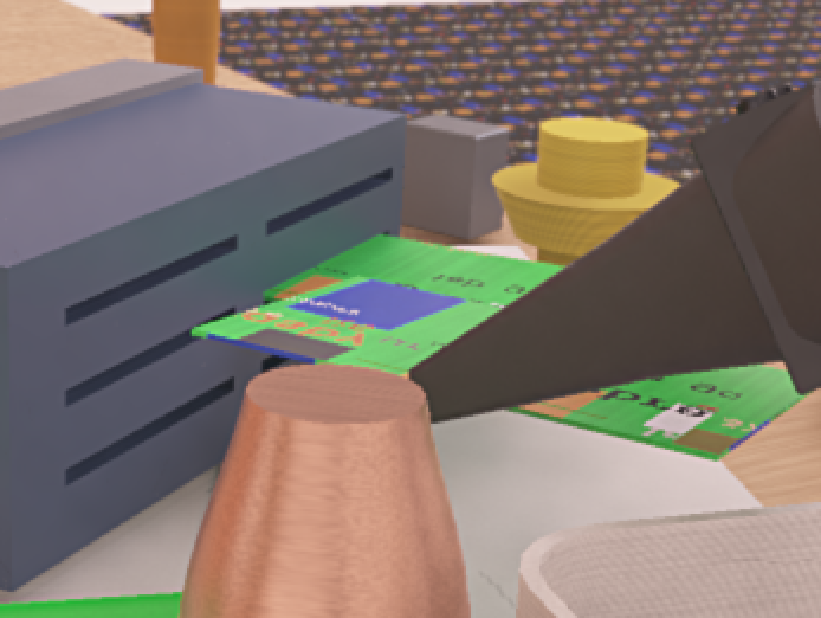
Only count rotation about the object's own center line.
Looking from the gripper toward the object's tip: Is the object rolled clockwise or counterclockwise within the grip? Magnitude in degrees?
0°
